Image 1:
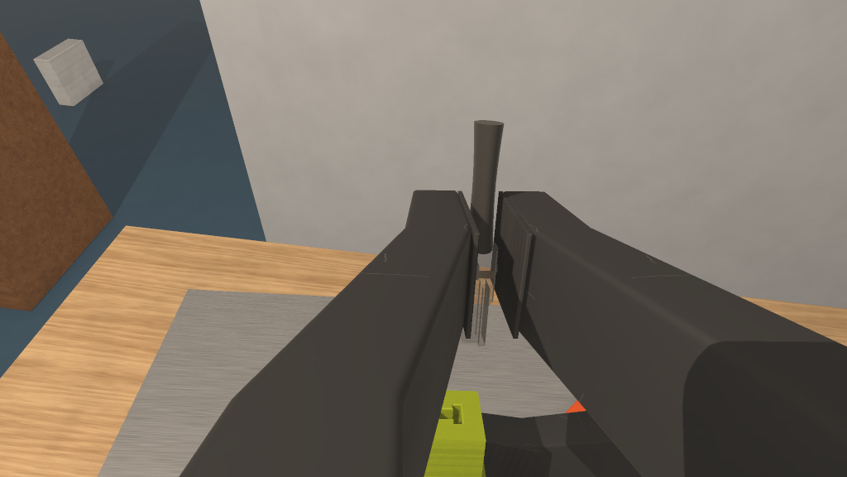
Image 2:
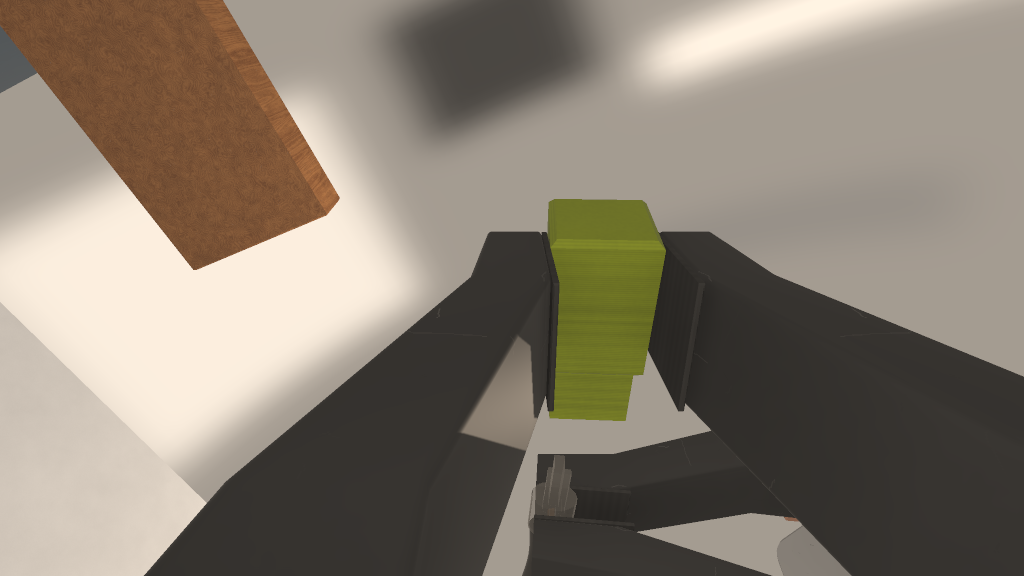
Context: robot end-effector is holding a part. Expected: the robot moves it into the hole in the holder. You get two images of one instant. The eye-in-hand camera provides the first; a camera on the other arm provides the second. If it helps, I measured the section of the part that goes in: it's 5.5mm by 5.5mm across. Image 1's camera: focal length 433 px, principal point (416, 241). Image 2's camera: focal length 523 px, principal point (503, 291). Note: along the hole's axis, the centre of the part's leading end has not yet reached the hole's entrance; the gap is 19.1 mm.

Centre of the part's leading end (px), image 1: (471, 340)
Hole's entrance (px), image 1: (449, 413)
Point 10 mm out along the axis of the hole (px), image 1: (451, 382)
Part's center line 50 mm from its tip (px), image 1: (488, 131)
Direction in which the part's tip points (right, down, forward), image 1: [-0.02, 0.94, 0.35]
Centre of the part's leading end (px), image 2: (559, 464)
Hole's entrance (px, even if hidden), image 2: (584, 392)
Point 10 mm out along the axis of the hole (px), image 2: (581, 423)
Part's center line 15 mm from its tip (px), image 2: (553, 502)
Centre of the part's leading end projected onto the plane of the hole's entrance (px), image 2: (564, 407)
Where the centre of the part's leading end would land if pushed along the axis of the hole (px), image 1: (466, 399)
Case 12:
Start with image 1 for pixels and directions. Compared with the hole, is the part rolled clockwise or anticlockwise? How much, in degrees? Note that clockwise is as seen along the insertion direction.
Anticlockwise, 2 degrees
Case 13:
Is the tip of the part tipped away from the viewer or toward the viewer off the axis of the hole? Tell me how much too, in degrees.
Toward, 4 degrees
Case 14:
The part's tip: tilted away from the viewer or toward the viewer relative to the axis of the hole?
Toward
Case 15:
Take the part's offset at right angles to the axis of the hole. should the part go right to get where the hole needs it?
no
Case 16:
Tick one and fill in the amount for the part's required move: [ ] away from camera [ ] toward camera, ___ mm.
Toward camera, 5 mm
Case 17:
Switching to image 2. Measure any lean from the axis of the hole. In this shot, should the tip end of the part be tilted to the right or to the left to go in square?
It should be tilted to the left.
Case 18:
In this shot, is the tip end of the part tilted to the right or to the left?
It's tilted to the right.
